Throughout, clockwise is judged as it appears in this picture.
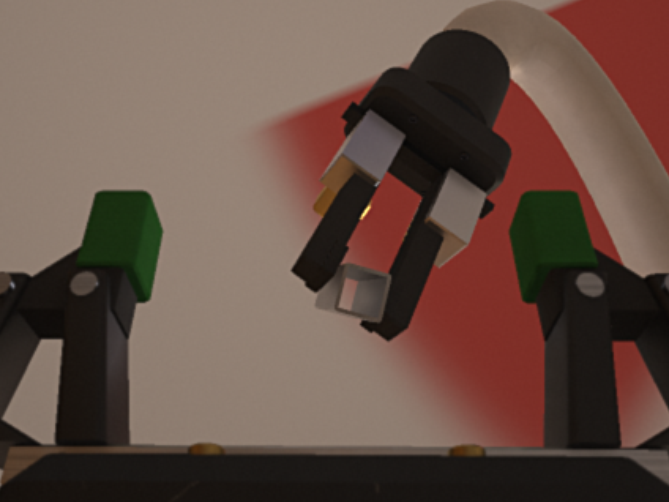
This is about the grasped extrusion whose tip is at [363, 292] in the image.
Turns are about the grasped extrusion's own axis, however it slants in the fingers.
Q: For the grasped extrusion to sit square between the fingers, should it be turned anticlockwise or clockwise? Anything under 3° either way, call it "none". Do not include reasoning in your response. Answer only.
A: clockwise
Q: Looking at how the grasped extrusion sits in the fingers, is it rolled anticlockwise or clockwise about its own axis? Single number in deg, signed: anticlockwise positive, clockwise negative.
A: +20
